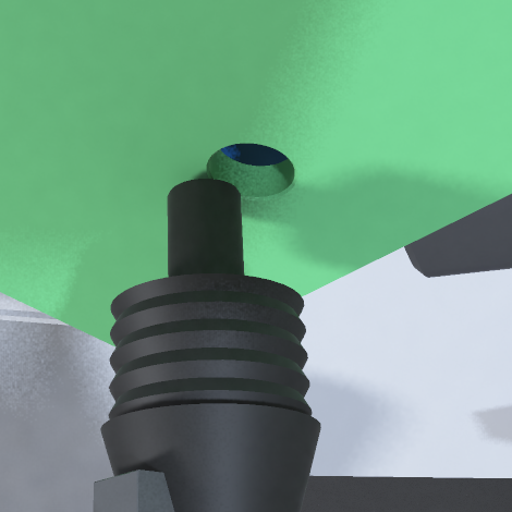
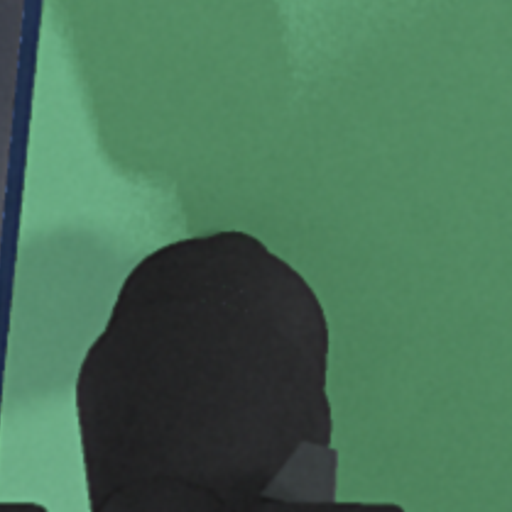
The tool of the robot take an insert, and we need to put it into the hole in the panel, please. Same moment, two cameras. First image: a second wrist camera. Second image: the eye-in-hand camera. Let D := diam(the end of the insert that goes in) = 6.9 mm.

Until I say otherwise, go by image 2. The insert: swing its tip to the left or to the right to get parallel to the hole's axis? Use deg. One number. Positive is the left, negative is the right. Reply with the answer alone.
12

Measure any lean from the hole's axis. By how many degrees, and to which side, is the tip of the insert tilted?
12° to the right

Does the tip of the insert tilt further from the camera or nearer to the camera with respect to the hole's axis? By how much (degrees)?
Further, 7°

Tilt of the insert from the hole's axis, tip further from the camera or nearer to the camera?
Further

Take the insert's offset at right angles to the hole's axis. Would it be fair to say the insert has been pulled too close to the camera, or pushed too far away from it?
pulled

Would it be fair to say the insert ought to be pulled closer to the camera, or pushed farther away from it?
pushed

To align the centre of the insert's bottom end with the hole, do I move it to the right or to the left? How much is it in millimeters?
Left, 3.0 mm

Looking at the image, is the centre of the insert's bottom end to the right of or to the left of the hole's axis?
Right

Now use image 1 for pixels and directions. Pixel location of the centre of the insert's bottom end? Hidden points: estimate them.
[203, 194]

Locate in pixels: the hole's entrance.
[251, 173]

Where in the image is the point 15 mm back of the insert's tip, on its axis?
[208, 349]

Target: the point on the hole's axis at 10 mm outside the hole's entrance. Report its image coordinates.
[239, 264]

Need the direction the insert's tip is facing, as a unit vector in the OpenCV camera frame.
[-0.01, -0.91, 0.42]

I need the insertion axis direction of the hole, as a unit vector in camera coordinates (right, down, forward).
[0.16, -0.80, 0.57]

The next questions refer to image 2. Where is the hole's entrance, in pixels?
[207, 301]

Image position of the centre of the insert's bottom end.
[235, 264]

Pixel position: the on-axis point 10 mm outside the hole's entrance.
[219, 373]

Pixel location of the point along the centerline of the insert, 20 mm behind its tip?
[204, 396]

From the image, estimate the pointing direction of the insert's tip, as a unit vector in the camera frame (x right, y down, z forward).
[0.24, -0.30, 0.92]

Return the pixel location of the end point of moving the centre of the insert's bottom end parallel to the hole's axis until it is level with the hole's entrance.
[233, 258]

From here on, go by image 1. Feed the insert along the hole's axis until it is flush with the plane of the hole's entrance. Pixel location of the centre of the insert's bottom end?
[205, 186]

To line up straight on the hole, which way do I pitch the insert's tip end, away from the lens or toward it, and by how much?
Away from the lens, 10°

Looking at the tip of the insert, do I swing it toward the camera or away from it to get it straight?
Away
